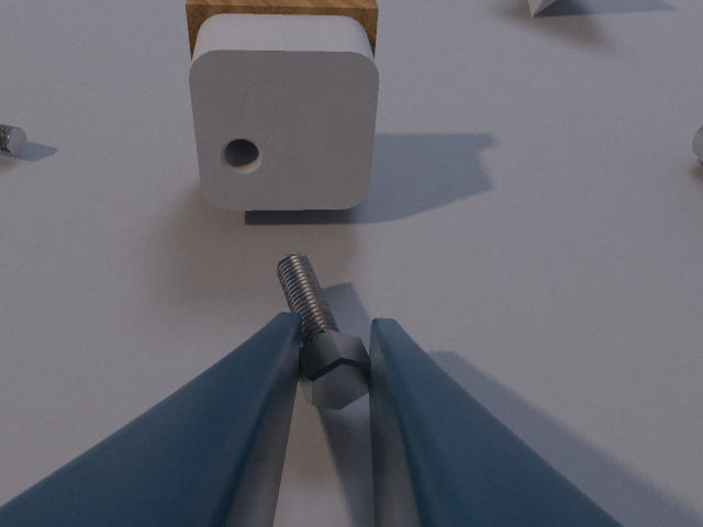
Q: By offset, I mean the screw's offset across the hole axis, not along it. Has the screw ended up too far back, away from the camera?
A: Yes

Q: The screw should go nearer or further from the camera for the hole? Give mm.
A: Nearer, 11.7 mm.

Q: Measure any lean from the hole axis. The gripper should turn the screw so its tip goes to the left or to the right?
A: So the tip goes to the right.

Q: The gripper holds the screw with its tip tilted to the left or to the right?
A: The tip is tilted to the left.

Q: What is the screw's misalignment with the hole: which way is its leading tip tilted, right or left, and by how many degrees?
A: Left, 12 degrees

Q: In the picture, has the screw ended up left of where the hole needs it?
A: No

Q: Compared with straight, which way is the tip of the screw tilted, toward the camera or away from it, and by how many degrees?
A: Away from the camera, 3°

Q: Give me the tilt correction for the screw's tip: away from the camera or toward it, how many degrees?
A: Toward the camera, 3°
